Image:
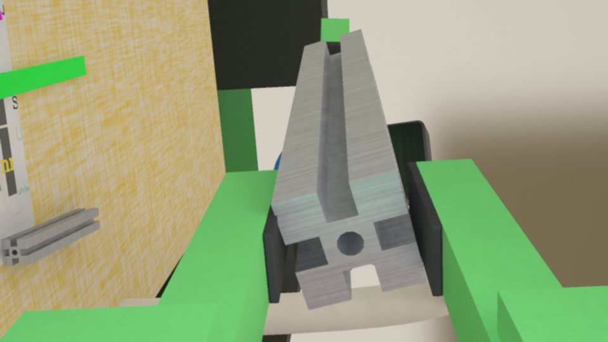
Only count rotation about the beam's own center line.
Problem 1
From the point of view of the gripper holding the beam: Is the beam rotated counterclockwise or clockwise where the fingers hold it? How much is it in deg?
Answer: Counterclockwise, 13°
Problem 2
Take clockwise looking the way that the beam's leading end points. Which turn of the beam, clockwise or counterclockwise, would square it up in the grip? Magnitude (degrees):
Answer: Clockwise, 13°
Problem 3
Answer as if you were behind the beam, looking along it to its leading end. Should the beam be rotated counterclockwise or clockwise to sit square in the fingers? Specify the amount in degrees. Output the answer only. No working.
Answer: Clockwise, 13°
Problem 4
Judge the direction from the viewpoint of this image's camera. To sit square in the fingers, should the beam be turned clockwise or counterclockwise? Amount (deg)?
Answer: Clockwise, 13°
